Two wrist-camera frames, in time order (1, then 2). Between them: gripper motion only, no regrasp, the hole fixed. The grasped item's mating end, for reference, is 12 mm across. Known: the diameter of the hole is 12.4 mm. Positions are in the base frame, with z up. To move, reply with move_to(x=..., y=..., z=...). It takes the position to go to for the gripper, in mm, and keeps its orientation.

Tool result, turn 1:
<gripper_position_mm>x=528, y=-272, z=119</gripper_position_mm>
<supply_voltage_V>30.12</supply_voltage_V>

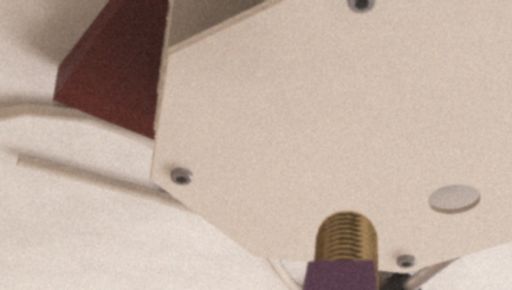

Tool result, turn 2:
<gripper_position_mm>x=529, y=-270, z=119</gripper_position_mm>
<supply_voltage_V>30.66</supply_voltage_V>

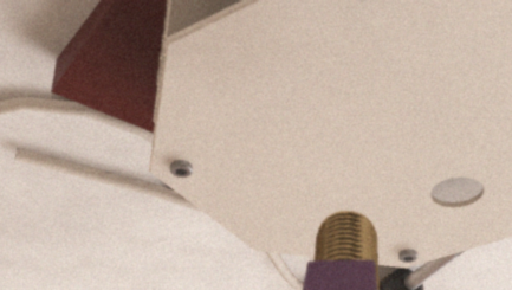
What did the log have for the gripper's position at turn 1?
x=528, y=-272, z=119

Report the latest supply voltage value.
30.66 V

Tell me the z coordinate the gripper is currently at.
119

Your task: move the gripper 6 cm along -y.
move_to(x=529, y=-330, z=119)
